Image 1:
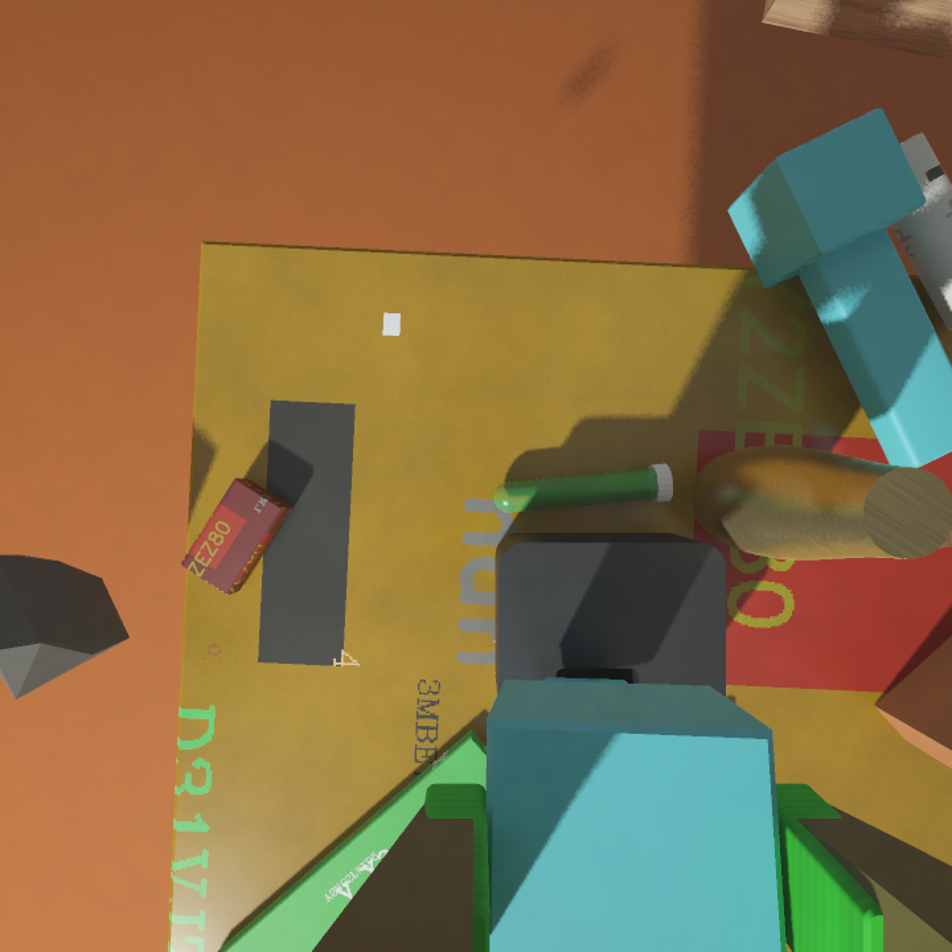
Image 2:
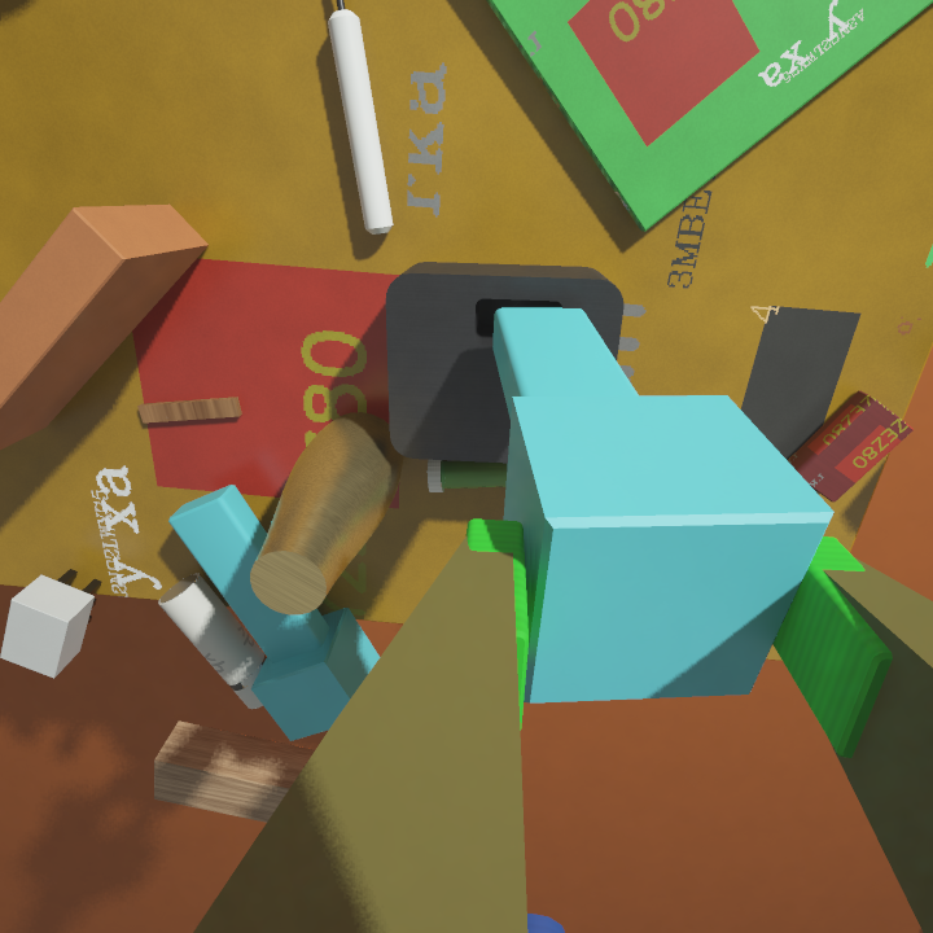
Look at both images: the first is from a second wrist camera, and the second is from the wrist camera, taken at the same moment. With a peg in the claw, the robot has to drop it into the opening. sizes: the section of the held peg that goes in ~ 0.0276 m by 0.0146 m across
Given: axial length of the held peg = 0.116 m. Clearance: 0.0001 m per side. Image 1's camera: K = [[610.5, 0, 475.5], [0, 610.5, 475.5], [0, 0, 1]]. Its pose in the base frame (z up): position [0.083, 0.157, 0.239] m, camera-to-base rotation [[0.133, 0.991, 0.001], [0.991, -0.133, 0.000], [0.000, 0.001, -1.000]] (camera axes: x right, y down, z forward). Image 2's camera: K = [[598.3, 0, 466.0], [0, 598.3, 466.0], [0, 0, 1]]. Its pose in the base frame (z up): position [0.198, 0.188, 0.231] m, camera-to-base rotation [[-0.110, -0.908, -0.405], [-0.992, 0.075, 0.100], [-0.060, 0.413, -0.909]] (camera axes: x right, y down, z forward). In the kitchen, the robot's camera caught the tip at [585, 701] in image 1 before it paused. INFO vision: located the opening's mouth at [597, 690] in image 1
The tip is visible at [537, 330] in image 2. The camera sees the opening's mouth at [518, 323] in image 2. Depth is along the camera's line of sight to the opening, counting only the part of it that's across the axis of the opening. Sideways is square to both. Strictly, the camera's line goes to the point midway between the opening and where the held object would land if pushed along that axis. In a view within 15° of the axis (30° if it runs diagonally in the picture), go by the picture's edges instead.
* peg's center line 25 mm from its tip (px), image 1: [589, 720]
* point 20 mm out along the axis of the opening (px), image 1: [610, 714]
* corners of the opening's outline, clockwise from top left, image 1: [555, 668], [639, 668], [639, 713], [555, 713]
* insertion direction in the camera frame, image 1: [0.00, 0.00, 1.00]
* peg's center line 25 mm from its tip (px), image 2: [552, 363]
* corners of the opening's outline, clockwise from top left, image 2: [475, 298], [563, 301], [559, 347], [474, 344]
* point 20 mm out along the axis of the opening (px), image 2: [519, 336]
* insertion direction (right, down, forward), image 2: [0.06, -0.41, 0.91]
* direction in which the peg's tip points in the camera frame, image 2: [-0.06, -0.56, 0.83]
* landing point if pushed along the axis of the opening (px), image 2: [536, 323]
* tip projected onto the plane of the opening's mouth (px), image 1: [579, 691]

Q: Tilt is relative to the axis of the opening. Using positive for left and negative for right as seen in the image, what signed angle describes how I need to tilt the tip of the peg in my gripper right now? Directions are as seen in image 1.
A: 2°

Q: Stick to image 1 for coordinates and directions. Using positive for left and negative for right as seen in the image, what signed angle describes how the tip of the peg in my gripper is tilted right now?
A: -2°

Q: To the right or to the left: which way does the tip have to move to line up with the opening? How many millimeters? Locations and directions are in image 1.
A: 5.2 mm right

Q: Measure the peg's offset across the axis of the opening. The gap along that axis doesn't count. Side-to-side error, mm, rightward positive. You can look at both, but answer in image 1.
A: -5.2 mm

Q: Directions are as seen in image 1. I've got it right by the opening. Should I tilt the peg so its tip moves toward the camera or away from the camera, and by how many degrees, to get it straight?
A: Tip toward the camera, 12°
